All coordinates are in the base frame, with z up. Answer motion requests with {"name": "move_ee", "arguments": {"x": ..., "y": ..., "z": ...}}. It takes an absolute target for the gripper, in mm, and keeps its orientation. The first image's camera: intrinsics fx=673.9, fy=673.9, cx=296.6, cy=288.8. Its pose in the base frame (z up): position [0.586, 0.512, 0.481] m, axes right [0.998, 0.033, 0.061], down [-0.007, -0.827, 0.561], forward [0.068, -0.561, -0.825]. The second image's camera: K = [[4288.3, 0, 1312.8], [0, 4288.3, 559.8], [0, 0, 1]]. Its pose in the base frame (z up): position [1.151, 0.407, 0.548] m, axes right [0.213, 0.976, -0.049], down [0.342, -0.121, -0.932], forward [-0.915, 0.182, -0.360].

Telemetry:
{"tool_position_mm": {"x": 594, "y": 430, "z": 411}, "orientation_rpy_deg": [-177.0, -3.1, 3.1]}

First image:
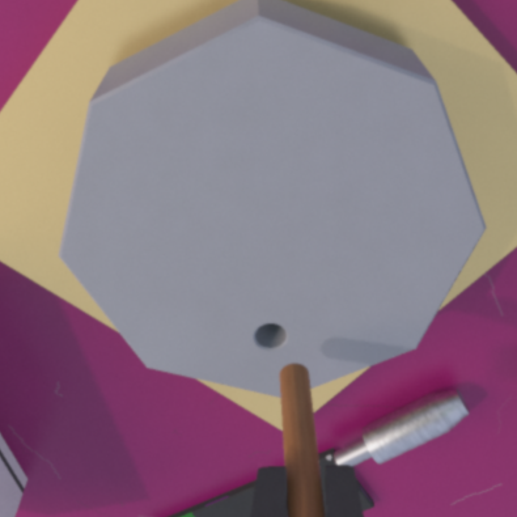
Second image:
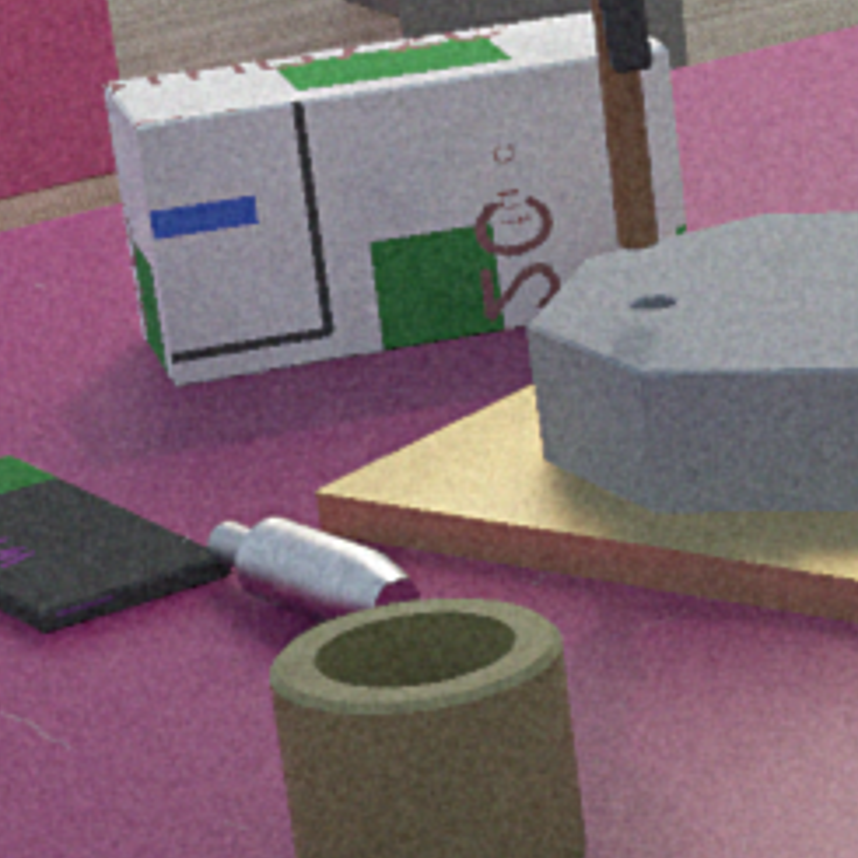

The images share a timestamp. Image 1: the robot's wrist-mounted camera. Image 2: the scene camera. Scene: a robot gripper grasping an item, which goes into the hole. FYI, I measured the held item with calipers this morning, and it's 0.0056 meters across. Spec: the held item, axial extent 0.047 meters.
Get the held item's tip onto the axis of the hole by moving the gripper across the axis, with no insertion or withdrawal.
{"name": "move_ee", "arguments": {"x": 590, "y": 431, "z": 411}}
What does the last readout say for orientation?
[-177.0, -3.1, 3.1]
